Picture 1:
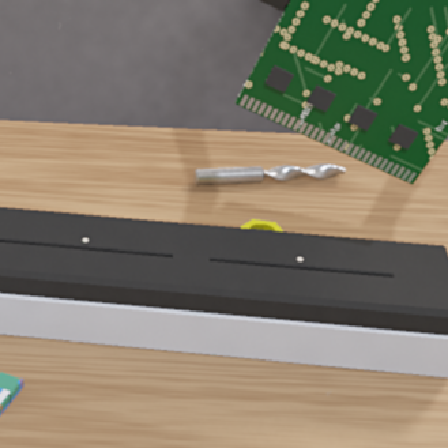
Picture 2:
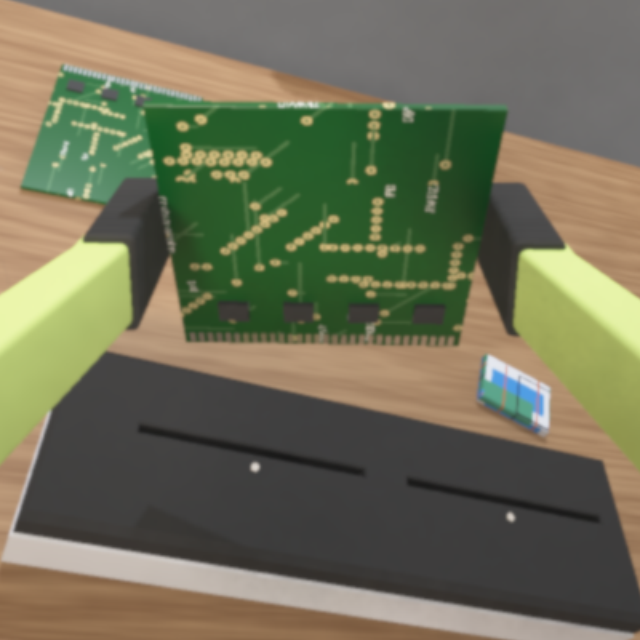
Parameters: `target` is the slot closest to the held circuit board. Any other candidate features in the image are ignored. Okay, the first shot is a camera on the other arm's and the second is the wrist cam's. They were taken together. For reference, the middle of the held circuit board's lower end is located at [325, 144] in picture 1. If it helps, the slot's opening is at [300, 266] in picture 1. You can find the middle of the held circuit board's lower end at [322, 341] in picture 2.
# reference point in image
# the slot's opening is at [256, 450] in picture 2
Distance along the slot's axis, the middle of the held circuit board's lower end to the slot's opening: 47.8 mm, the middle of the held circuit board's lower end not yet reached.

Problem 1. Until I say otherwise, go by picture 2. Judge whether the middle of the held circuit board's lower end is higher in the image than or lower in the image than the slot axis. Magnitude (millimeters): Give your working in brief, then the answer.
Lower end at [322, 341], slot at [256, 450]
Gap along the axis ≈ 47.8 mm
Pushed straight in, it lands at [256, 436]
Its miss has a component of 13.7 px up in the image
Scale that way ≈ 3.86 px/mm
Offset = 13.7 / 3.86 = 3.5 mm
Answer: 3.5 mm higher

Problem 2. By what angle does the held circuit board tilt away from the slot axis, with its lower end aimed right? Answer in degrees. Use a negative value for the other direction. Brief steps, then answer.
Lower end at [322, 341]
50 mm back along its center line: [323, 187]
If it were straight, that would be at [419, 201]
The difference has a component of 91.0 px left
At about 5.06 px/mm, that's 91.0 / 5.06 = 18.0 mm
Its back end leans asin(18.0 / 50) = 21° that way, so its lower end points right
Answer: 21

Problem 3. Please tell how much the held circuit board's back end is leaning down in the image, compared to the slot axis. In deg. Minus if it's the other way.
-1
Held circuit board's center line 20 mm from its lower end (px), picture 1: [360, 88]
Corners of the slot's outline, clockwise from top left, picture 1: [211, 257], [390, 273], [390, 276], [211, 260]
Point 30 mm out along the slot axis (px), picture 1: [314, 189]
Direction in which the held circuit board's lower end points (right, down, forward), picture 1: [-0.39, 0.70, 0.60]
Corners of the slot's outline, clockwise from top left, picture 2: [143, 423], [362, 468], [362, 475], [141, 431]
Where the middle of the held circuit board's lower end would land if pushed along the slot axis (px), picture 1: [301, 272]
